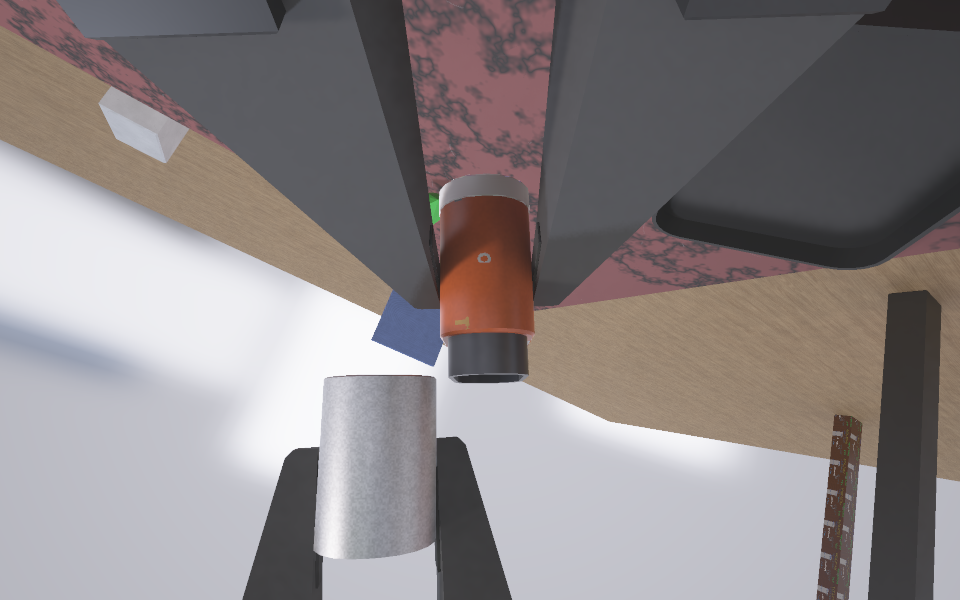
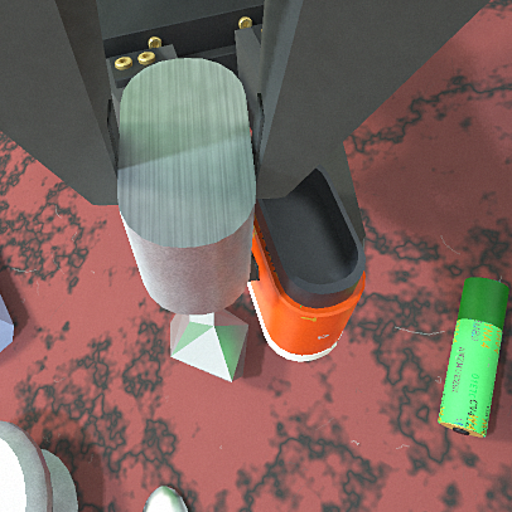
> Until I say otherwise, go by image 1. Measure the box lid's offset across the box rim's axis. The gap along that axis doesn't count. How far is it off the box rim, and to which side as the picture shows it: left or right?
25 mm to the left

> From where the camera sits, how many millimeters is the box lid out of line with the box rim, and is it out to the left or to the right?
25 mm, to the left

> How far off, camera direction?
2 mm too close to the camera.

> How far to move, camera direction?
2 mm away from the camera.

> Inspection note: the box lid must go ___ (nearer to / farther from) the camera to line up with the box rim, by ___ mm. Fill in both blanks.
Farther from, 2 mm
